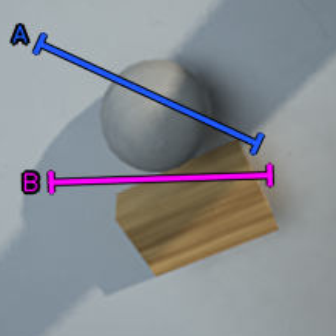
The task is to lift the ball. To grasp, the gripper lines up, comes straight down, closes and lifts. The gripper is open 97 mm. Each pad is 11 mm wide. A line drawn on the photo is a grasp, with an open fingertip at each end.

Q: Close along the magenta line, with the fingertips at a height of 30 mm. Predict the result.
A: A finger catches its edge, and pushes it aside.
